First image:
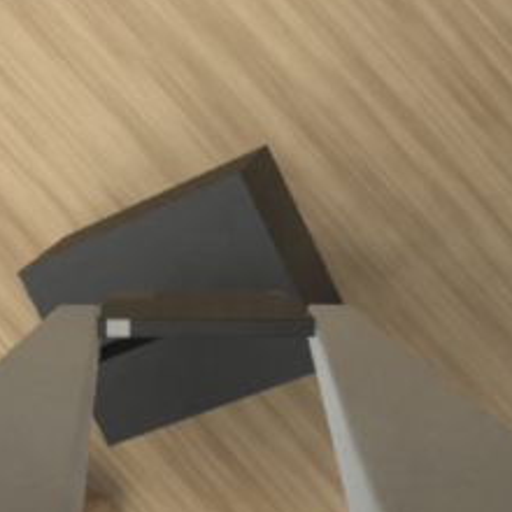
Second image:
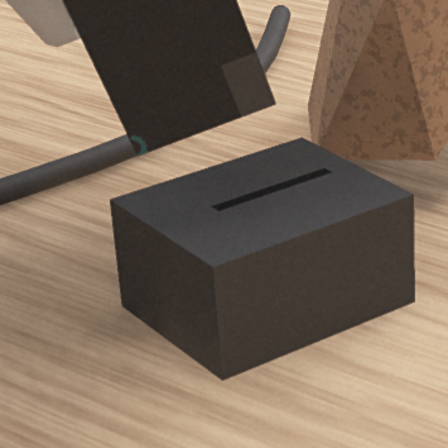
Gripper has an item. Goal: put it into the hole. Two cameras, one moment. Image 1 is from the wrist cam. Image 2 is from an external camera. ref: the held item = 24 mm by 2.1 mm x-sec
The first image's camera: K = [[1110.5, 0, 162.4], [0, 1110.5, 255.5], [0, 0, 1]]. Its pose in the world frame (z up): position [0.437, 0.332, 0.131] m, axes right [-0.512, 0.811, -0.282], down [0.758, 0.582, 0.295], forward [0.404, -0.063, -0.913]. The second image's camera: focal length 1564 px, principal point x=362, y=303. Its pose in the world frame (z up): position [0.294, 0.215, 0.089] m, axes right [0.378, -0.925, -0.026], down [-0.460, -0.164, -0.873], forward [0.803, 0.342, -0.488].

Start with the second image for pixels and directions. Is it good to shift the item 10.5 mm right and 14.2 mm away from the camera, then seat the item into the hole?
No. Tilt the item's back end 15° right and 16° away from the camera, pivoting on its leading end. Twist it 26° counterclockwise, as seen from its back end. Then make that move, and guide it straight in.
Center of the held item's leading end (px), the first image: x=197, y=298
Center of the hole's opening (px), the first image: x=155, y=332
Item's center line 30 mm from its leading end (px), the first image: x=205, y=325
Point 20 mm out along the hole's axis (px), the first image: x=115, y=382
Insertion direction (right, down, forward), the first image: [0.28, -0.30, 0.91]
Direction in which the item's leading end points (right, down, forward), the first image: [0.00, -0.06, 1.00]
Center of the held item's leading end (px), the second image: x=206, y=127
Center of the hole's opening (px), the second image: x=272, y=189
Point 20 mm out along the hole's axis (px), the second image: x=266, y=81
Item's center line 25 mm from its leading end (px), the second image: x=153, y=3
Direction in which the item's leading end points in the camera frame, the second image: [0.25, 0.66, 0.70]
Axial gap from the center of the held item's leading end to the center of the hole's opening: 18.3 mm
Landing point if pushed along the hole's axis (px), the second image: x=214, y=228
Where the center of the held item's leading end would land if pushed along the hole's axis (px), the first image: x=227, y=259
